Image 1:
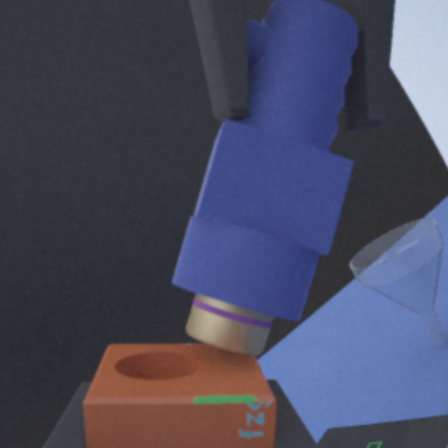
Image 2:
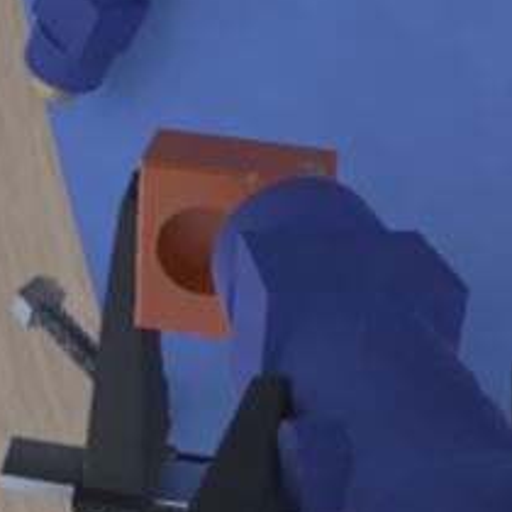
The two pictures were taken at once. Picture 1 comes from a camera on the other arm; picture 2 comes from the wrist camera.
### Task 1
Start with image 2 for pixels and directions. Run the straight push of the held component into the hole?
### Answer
Not yet. Swing the held component's back end 16 degrees left and 8 degrees farther from the camera, pivoting on its tip. Move the held component 13.4 mm left and 8.6 mm farther from the camera. Then slide it straight in.
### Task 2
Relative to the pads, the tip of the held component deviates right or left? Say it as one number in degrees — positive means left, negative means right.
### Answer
18
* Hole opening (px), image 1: (158, 364)
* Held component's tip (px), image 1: (223, 342)
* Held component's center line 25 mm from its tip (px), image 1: (255, 233)
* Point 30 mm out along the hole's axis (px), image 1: (154, 221)
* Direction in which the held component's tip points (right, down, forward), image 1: [-0.27, 0.95, 0.12]
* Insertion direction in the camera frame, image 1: [0.01, 0.97, 0.23]
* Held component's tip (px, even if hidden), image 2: (286, 236)
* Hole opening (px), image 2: (205, 252)
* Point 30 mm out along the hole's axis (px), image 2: (176, 345)
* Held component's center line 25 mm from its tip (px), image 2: (323, 301)
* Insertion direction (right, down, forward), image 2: [-0.03, -0.44, 0.90]
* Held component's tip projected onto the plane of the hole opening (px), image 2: (287, 229)
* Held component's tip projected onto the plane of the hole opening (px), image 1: (223, 354)
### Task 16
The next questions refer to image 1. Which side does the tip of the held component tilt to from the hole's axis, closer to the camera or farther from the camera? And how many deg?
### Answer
6 degrees closer
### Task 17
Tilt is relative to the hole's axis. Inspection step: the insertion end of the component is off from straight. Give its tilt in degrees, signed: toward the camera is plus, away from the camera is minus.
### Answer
6°
